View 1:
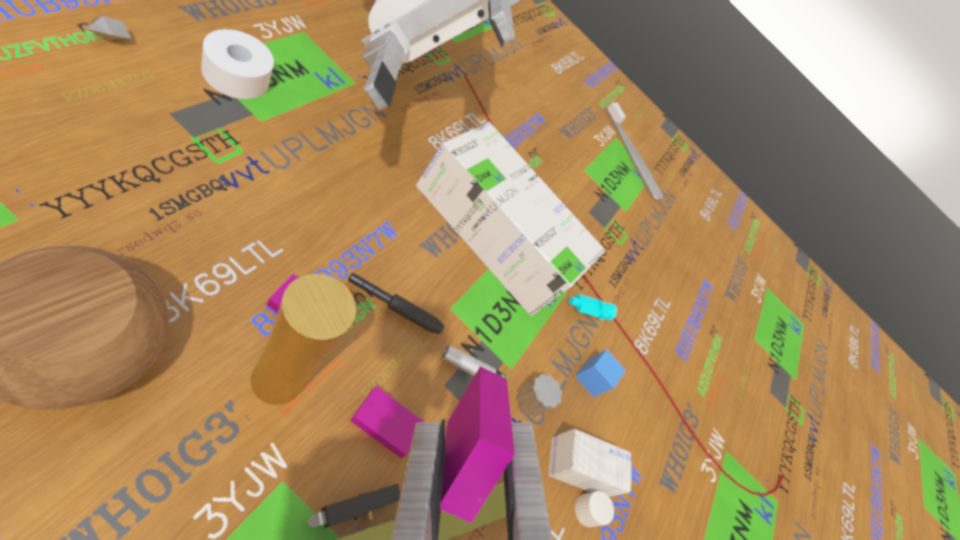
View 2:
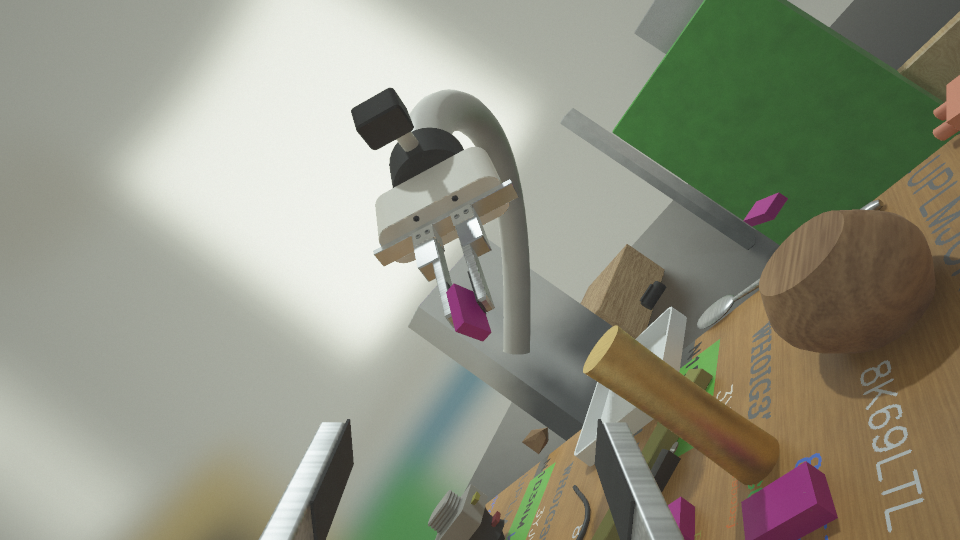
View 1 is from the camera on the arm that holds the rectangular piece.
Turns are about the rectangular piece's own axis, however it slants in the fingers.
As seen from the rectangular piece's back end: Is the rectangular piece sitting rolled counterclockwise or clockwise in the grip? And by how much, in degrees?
Clockwise, 28 deg

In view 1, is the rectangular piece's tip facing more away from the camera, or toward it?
Away

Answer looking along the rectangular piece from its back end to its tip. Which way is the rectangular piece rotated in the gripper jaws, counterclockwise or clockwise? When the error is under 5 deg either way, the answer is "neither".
Clockwise
